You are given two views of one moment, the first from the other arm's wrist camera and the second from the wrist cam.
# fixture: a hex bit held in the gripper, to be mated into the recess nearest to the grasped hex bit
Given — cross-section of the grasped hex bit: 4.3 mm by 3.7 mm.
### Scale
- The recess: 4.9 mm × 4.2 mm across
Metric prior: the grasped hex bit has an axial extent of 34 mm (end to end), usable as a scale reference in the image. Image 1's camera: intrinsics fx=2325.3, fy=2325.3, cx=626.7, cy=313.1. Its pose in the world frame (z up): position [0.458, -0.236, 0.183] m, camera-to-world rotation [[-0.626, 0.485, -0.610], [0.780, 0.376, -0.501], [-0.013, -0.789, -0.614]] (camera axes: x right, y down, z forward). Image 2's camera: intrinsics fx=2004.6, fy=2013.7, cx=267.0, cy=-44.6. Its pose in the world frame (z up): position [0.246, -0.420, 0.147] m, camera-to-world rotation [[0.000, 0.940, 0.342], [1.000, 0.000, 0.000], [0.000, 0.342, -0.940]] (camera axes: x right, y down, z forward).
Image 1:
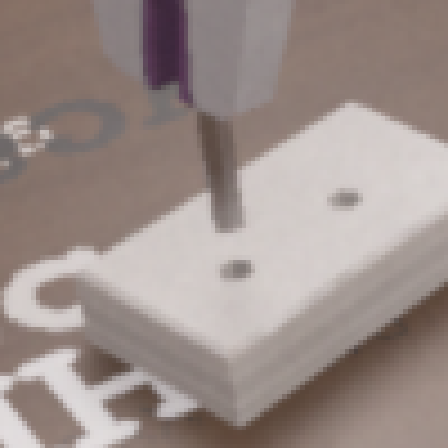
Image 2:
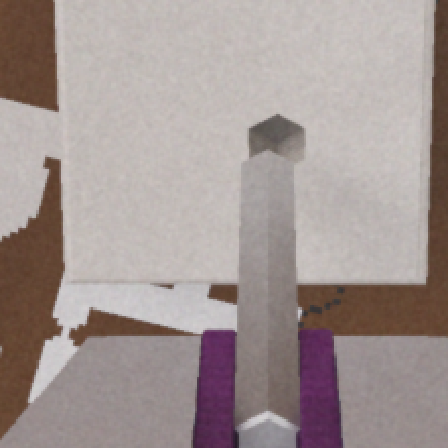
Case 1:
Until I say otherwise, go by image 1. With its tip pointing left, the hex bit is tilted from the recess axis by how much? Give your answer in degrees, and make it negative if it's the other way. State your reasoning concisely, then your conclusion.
Tip at [228, 225]
10 mm back along its center line: [219, 157]
If it were straight, that would be at [219, 157]
The difference has a component of 0.0 px left
At about 8.47 px/mm, that's 0.0 / 8.47 = 0.0 mm
Its back end leans asin(0.0 / 10) = 0° that way
Answer: 0
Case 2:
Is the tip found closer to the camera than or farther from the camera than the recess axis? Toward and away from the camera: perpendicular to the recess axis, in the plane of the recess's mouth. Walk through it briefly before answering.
Image 1: tip at [228, 225], recess at [236, 270]
Image 2: tip at [267, 175], recess at [277, 143]
Let g be the gap along the axis, d the offset away from image 1's camera, and s the offset to the right in image 1
s ≈ -0.1 mm
In image 1 it looks 5.5 mm out along the axis: 0.81 g + 0.59 d = 5.5
In image 2 it looks 2.2 mm out along the axis: 0.43 g - 0.57 d - 0.7 s = 2.2
Solving: g = 6.1 mm, d = 0.9 mm
Answer: Farther
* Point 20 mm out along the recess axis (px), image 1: [216, 134]
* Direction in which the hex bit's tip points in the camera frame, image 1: [0.01, 0.79, 0.61]
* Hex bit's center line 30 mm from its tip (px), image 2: [267, 407]
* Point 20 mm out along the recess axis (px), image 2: [278, 275]
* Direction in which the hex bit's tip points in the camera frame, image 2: [0.00, -0.34, 0.94]
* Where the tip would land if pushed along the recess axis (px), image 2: [267, 138]
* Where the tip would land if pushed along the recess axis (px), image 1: [234, 266]
